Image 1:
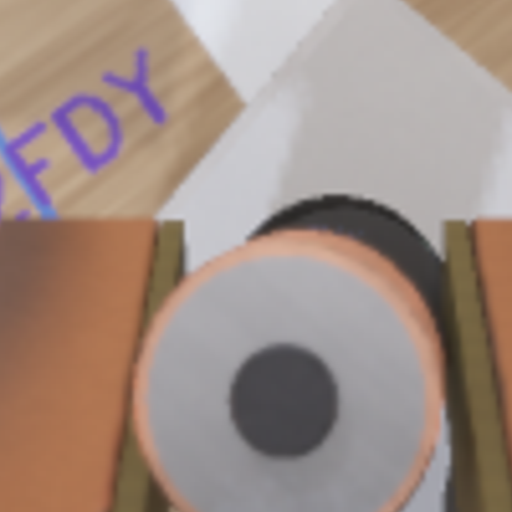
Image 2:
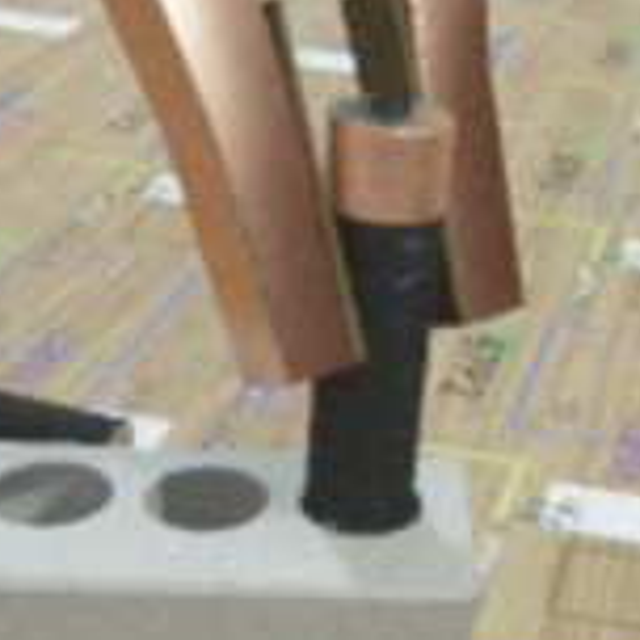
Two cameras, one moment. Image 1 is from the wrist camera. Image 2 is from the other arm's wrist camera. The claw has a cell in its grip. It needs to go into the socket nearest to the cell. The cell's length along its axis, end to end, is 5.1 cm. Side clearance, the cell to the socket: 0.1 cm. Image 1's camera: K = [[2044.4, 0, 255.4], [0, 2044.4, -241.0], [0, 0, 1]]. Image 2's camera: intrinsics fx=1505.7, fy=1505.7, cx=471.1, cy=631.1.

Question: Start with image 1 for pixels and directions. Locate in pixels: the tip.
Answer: (346, 312)

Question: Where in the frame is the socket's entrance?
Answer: (337, 313)

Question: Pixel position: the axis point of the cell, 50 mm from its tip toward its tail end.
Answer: (285, 399)

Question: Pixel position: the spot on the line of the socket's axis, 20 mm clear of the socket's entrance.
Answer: (341, 338)

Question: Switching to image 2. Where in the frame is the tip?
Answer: (358, 501)

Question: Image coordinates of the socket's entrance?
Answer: (361, 502)

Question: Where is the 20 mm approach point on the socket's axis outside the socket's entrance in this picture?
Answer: (365, 364)

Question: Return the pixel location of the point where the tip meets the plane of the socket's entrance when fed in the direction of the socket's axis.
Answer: (358, 505)

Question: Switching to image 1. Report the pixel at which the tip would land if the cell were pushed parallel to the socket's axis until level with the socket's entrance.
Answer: (346, 311)

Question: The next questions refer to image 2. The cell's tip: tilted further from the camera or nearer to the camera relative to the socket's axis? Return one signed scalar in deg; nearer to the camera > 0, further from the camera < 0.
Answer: +3

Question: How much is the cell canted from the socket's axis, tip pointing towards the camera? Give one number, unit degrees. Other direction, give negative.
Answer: +3
